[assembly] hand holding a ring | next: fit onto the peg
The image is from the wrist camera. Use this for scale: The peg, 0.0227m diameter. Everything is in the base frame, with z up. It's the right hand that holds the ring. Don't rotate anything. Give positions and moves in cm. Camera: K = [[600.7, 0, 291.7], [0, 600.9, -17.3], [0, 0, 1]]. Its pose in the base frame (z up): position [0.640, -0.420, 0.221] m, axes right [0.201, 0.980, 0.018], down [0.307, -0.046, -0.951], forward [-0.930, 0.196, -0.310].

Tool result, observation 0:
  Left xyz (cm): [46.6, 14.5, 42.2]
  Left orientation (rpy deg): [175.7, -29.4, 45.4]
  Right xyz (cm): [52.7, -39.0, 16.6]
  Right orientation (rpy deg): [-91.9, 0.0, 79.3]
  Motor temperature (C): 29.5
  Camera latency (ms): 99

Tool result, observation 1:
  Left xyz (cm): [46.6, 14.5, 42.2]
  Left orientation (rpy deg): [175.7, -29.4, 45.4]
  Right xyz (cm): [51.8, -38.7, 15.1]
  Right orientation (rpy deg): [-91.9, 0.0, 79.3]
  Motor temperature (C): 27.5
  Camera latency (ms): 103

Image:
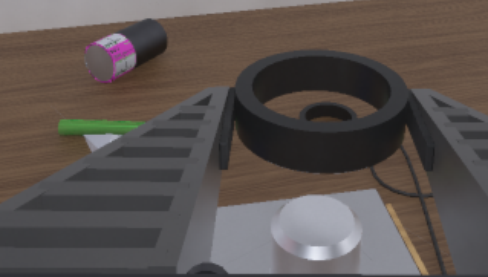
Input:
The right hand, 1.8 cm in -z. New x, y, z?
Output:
[51.8, -38.7, 13.3]
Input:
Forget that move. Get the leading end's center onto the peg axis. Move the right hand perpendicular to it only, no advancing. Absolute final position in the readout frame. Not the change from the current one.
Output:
[51.8, -38.7, 15.1]
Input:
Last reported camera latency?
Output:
103 ms
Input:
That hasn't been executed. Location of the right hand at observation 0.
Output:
[52.7, -39.0, 16.6]
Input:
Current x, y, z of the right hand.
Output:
[51.8, -38.7, 15.1]
